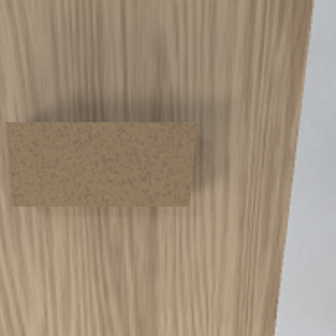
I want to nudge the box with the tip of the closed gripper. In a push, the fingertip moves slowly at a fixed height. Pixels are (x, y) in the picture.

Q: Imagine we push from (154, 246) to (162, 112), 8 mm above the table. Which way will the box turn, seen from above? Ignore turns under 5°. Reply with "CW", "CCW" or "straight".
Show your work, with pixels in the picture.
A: In the picture, it goes mostly up.
The center of mass is at (100, 165).
The push's line passes right of the center of mass.
Pushing up, right of the center of mass, turns it counterclockwise.
Answer: CCW
